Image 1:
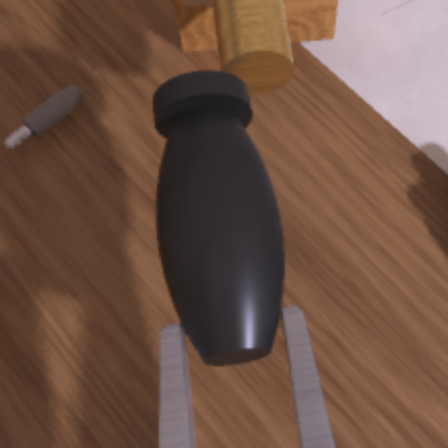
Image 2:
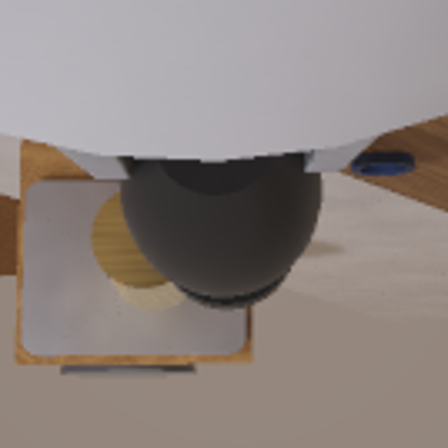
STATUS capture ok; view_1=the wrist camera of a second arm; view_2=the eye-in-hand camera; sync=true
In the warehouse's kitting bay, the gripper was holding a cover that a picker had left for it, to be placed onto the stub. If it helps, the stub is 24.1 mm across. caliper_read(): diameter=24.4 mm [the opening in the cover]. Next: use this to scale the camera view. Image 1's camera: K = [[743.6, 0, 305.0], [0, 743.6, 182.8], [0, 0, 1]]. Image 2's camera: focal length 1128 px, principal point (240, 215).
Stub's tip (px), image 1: (257, 73)
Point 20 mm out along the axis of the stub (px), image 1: (265, 125)
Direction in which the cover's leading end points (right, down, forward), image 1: [-0.18, -0.89, 0.41]
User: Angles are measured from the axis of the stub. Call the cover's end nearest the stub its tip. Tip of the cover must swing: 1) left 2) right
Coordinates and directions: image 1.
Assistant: 2
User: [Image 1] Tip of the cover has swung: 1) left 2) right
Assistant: 1
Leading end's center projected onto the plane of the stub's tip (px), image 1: (198, 74)
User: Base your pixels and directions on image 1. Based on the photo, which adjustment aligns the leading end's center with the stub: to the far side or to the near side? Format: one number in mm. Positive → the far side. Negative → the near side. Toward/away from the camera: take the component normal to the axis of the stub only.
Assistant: 3
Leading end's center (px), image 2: (227, 241)
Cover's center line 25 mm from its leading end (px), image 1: (210, 167)
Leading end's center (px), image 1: (201, 97)
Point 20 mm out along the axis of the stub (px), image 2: (138, 221)
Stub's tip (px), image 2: (143, 236)
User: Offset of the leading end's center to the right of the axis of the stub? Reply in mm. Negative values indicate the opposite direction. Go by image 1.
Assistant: -19
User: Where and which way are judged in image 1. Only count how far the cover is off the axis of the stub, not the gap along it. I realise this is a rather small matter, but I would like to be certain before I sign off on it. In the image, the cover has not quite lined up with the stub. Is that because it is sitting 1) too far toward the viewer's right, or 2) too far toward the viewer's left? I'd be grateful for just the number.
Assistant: 2
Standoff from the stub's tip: 9 mm
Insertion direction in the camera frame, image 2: [-0.02, 0.18, 0.98]
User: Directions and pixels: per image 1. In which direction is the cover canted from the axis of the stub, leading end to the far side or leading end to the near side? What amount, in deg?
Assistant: 2° to the near side
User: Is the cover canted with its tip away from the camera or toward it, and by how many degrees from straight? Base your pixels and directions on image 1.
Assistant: Tip toward the camera, 2°
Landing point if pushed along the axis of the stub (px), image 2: (227, 247)
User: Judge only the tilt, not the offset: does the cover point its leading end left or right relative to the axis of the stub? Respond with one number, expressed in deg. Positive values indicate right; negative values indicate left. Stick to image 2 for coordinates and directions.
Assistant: 2
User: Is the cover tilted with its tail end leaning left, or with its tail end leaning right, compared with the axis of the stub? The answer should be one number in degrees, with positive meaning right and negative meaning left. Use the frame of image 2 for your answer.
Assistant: -2
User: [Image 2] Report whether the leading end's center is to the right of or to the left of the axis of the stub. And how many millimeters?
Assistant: 19 mm right
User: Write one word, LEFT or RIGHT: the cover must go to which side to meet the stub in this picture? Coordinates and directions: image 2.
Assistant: LEFT
